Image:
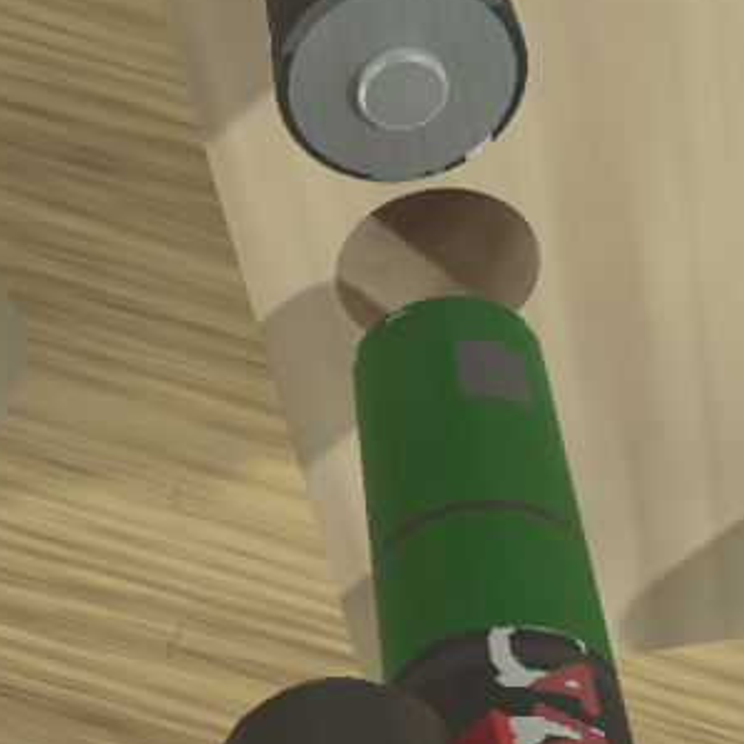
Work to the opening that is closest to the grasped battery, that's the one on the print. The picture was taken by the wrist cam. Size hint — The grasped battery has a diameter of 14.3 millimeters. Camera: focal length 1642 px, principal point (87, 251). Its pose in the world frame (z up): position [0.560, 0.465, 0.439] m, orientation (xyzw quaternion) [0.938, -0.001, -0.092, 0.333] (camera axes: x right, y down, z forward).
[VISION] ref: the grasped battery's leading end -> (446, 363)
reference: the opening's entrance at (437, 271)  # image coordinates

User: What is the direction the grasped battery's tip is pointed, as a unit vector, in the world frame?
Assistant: [-0.12, 0.00, -0.99]
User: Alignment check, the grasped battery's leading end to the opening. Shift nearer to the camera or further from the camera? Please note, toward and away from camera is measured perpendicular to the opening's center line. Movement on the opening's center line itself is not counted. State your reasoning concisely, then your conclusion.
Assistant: Tip at (446, 363), opening at (437, 271)
Gap along the axis ≈ 10.3 mm
Pushed straight in, it lands at (428, 279)
Its miss has a component of 7.0 px further from the camera
Scale that way ≈ 9.58 px/mm
Offset = 7.0 / 9.58 = 0.7 mm
Answer: Nearer
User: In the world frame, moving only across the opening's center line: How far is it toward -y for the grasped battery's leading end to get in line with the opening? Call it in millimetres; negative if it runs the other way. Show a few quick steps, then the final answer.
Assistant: Move to the right ≈ 0.8 mm, along [0.96, 0.22, -0.14]
Move further from the camera ≈ -0.7 mm, along [0.23, -0.97, 0.00]
y: 0.8 × 0.22 + -0.7 × -0.97 = 0.9 mm
Answer: -0.9
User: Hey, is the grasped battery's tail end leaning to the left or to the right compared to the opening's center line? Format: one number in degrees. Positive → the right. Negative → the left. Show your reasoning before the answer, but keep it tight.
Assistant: Tip at (446, 363)
20 mm back along its center line: (479, 566)
If it were straight, that would be at (487, 559)
The difference has a component of 9.3 px to the left
At about 15.23 px/mm, that's 9.3 / 15.23 = 0.6 mm
Its tail end leans asin(0.6 / 20) = 2° that way, so its tip points to the right
Answer: -2
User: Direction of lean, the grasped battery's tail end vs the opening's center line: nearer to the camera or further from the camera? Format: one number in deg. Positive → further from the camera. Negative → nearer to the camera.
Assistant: +2
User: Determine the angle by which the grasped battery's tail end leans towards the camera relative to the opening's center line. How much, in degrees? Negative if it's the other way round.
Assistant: -2
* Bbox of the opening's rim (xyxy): [335, 188, 540, 347]
